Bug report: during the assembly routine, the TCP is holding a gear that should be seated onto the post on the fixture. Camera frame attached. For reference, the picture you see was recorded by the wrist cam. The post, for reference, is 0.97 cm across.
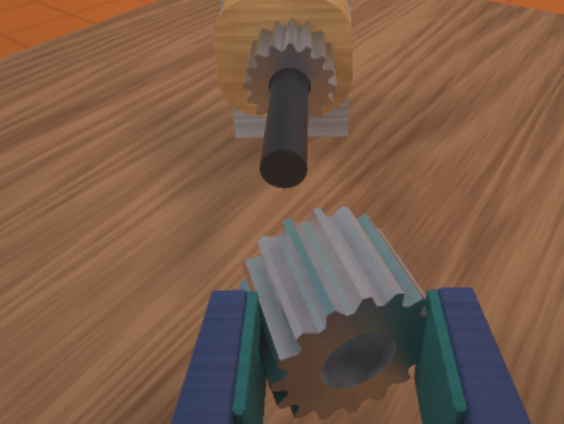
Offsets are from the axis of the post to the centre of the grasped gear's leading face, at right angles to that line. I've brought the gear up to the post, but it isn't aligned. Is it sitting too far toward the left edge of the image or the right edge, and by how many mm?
The right edge, 6.0 mm

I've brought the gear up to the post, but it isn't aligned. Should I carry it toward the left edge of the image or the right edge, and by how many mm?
The left edge, 6.0 mm

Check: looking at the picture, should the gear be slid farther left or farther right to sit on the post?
Farther left

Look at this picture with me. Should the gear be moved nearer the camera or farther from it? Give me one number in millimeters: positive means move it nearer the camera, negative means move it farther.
-1.3 mm

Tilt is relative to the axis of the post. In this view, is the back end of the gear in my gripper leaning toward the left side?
No
